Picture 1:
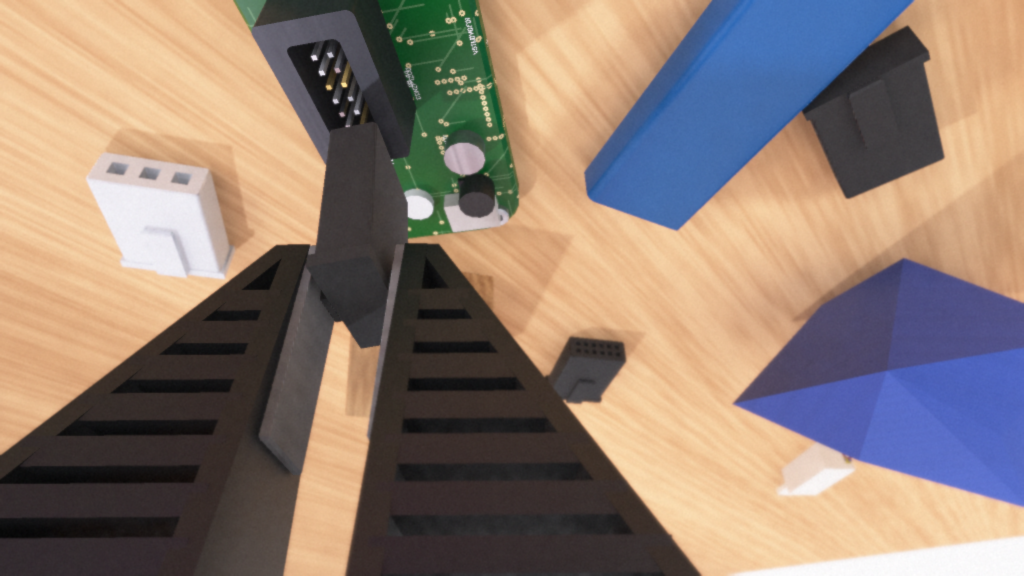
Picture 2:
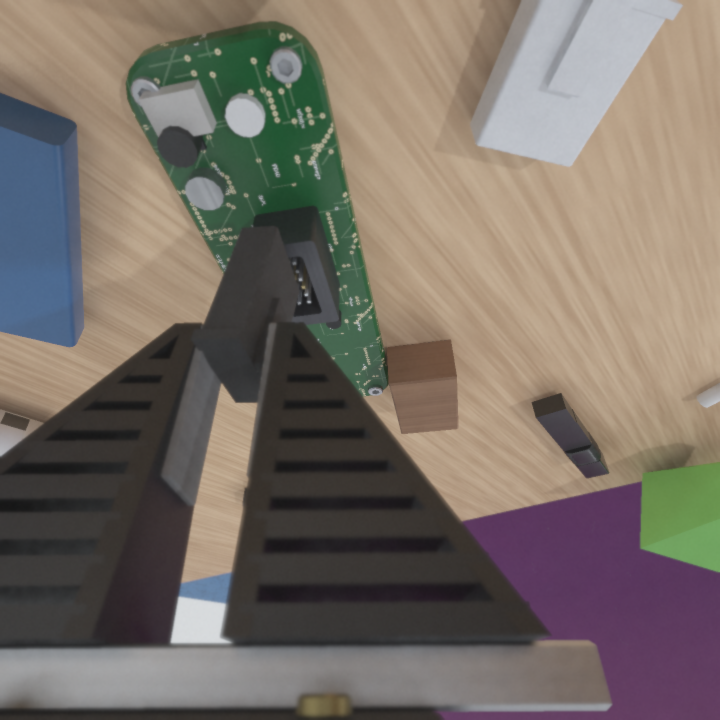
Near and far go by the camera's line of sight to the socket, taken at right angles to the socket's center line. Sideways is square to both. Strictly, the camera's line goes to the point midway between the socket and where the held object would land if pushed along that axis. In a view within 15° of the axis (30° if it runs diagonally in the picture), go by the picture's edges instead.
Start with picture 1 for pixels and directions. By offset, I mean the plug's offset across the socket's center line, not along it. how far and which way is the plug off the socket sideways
7.5 mm right
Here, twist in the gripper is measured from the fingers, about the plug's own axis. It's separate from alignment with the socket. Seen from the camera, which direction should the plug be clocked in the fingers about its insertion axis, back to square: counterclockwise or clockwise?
clockwise
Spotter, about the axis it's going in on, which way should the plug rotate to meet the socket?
Counterclockwise
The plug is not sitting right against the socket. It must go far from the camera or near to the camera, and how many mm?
Near to the camera, by 9.0 mm.
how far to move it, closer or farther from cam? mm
closer, 9.0 mm
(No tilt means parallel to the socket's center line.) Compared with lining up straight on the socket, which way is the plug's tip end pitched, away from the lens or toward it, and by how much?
Away from the lens, 3°
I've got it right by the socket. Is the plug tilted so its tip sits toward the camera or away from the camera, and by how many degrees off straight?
Tip away from the camera, 3°
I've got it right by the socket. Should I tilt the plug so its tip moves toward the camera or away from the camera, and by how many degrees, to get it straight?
Tip toward the camera, 3°
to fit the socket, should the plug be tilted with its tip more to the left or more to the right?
right
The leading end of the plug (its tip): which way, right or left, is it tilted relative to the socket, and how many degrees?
Left, 5°
